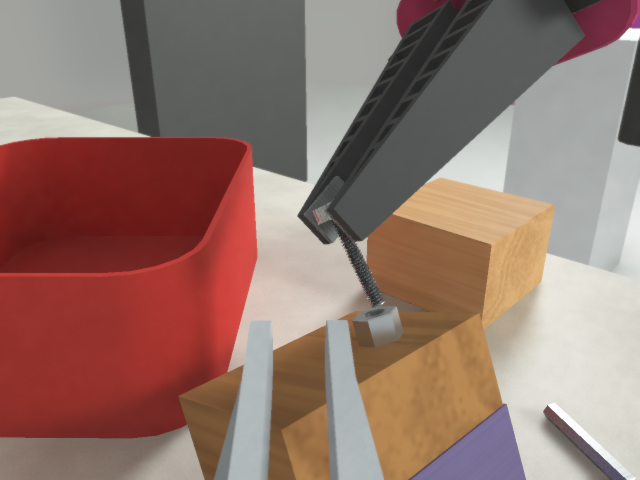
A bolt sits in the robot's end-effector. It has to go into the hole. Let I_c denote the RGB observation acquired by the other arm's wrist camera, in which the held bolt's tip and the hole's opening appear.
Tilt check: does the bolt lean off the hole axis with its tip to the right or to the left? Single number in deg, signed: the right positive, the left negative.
10.4
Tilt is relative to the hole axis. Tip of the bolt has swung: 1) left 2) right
2
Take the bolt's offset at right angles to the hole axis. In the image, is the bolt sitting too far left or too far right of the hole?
Right
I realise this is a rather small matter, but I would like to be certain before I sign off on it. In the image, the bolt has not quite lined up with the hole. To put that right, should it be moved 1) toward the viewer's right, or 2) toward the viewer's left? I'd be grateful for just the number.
2
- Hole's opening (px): (374,312)
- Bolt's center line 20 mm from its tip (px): (350,247)
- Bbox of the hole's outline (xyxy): [364, 309, 383, 316]
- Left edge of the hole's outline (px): (364,315)
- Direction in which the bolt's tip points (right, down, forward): [0.44, 0.90, 0.04]
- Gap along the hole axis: 0.0013 m
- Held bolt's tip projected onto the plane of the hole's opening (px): (379,308)
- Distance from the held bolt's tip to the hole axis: 0.0039 m
